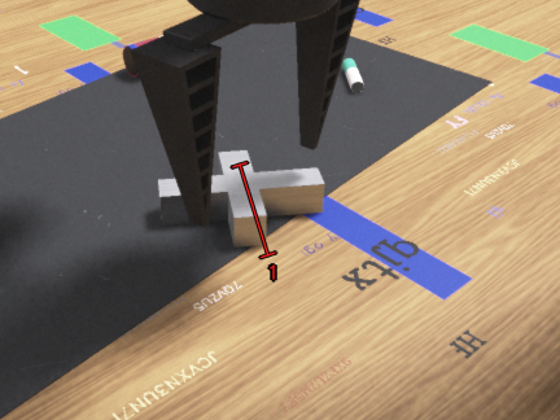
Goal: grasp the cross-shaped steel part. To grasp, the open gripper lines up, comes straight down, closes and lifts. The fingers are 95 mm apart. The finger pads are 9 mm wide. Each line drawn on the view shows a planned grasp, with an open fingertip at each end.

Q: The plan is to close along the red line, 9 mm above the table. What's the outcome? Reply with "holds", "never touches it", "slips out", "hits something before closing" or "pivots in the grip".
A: holds
